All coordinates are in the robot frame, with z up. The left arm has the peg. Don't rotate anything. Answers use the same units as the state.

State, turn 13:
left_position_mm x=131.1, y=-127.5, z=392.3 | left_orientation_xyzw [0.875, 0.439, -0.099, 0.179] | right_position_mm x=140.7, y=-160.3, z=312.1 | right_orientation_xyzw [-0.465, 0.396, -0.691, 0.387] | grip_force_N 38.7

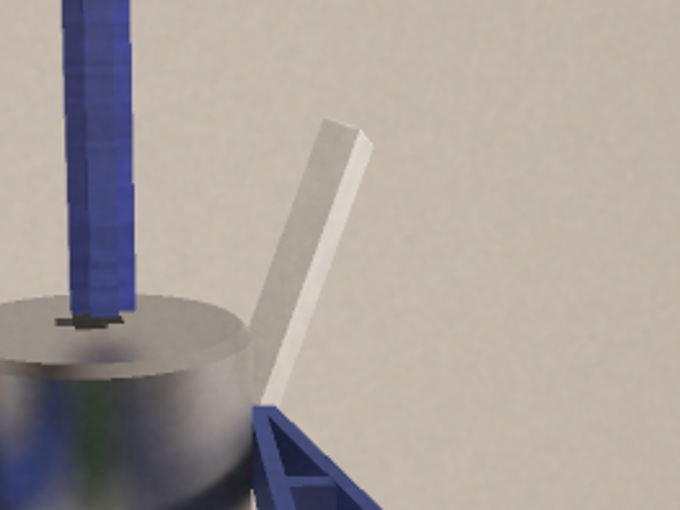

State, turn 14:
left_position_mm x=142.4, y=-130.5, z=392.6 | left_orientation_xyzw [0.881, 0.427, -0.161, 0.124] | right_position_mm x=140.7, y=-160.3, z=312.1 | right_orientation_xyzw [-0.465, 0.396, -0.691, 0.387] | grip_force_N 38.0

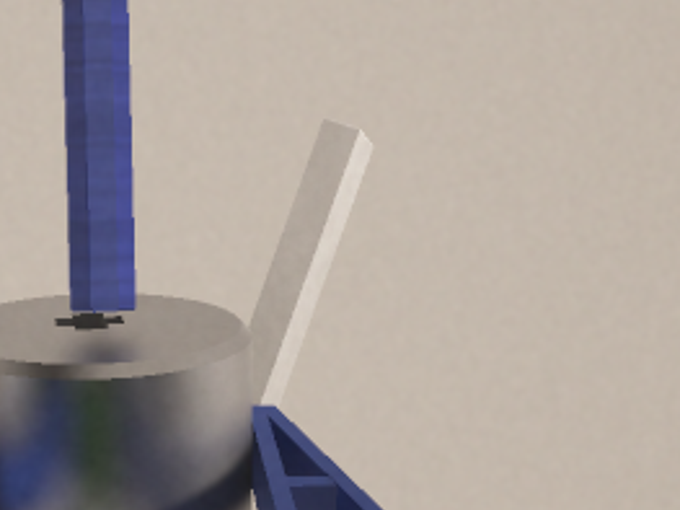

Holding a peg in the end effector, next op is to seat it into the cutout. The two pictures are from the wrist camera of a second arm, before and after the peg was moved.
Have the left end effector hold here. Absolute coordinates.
x=142.4, y=-130.5, z=392.6
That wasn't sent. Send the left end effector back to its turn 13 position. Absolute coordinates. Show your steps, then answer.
Now at x=142.4, y=-130.5, z=392.6
Move by x=-11.3, y=3.0, z=-0.3
x: 142.4 - 11.3 = 131.1
y: -130.5 + 3.0 = -127.5
z: 392.6 - 0.3 = 392.3
=> x=131.1, y=-127.5, z=392.3
